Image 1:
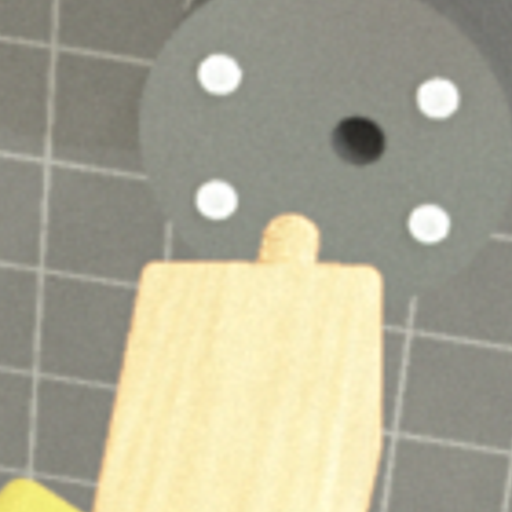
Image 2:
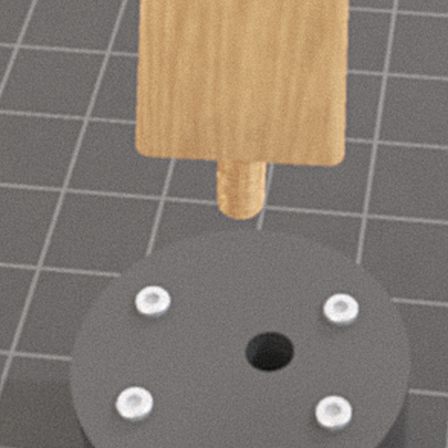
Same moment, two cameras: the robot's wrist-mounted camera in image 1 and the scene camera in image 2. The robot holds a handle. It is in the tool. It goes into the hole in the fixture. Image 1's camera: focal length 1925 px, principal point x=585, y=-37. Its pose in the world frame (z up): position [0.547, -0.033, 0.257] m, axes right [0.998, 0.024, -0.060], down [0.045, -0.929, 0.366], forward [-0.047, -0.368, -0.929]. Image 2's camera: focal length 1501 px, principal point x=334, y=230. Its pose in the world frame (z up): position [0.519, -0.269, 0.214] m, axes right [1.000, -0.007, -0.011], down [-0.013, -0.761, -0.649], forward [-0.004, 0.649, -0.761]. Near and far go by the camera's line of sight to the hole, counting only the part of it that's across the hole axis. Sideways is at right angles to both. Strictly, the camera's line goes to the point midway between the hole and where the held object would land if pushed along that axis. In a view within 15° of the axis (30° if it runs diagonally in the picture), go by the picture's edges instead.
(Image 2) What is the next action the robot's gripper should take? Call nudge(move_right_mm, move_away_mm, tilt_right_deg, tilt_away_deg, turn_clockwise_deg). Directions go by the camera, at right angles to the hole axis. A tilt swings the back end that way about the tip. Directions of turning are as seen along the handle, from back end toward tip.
nudge(2.3, -2.8, -4, 4, 0)
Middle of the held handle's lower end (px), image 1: x=291, y=237
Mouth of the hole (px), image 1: x=358, y=140
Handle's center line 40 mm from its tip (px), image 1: x=240, y=477
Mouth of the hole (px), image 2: x=269, y=351
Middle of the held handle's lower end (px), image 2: x=240, y=201
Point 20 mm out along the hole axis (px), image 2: x=263, y=262
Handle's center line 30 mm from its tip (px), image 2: x=245, y=37
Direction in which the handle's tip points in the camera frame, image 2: [-0.07, 0.60, 0.80]
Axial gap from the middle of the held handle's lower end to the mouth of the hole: 29 mm
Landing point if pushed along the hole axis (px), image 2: x=252, y=337
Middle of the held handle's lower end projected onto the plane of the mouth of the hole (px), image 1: x=337, y=121
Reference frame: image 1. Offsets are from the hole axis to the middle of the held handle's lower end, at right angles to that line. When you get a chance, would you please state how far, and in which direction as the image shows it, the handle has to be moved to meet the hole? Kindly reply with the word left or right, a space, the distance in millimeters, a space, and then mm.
right 3 mm
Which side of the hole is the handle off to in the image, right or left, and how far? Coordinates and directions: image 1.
Left, 3 mm
